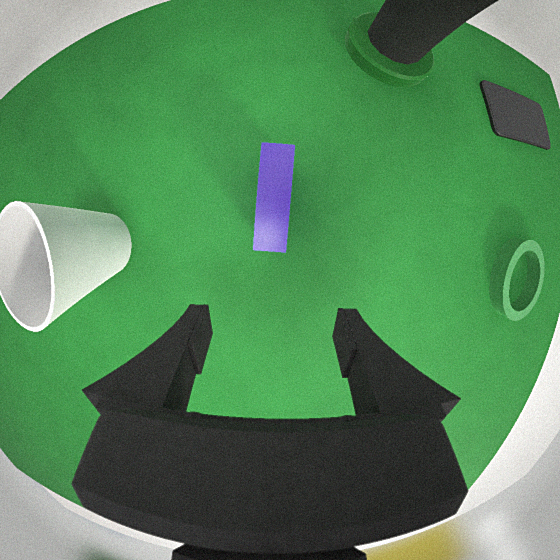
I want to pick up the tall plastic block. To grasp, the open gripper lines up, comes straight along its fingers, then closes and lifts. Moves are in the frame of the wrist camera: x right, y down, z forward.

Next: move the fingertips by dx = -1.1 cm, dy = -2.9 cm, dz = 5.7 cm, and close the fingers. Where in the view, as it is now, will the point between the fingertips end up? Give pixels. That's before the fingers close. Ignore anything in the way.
(259, 264)

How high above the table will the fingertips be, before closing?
4.4 cm

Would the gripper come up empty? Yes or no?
Yes

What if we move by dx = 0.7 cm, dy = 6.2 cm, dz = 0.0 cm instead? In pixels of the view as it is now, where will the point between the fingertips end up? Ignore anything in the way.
(286, 437)

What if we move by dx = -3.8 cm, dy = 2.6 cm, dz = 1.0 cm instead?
(200, 366)

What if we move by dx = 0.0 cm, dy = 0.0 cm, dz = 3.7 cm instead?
(274, 311)

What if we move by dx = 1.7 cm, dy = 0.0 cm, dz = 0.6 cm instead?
(309, 319)

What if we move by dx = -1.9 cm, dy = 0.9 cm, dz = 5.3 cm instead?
(245, 320)

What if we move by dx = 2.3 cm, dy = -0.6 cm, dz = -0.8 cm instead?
(328, 308)

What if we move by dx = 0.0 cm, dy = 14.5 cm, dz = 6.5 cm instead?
(276, 467)

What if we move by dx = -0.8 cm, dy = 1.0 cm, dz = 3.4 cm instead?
(260, 328)
